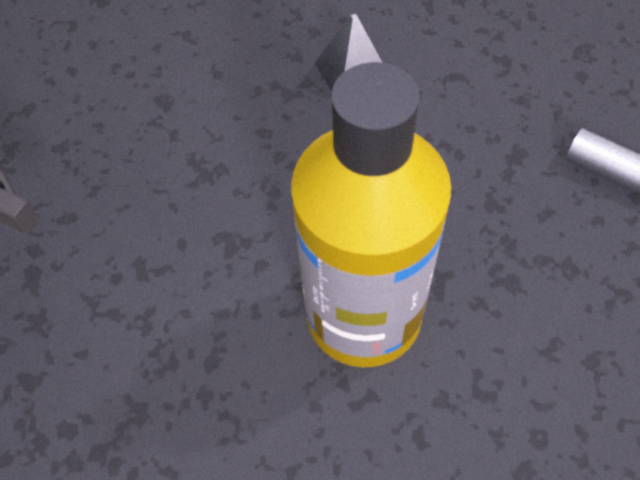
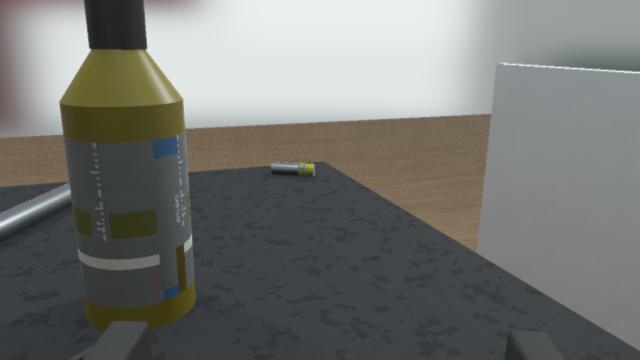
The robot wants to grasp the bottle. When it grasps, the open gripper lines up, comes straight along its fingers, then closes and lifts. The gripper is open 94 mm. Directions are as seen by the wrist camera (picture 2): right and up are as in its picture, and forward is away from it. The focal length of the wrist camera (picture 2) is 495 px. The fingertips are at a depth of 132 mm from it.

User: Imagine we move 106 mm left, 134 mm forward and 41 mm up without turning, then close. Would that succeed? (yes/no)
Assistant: yes

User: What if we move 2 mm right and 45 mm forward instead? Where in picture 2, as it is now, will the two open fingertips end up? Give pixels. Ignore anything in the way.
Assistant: (200, 306) and (463, 313)

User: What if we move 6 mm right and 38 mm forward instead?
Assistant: (207, 311) and (481, 318)

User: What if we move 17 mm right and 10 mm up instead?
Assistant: (216, 310) and (569, 319)

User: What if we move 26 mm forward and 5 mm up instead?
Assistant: (179, 305) and (473, 312)

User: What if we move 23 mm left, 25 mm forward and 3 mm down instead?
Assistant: (108, 330) and (403, 337)

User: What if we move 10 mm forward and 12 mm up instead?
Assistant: (163, 294) and (491, 302)
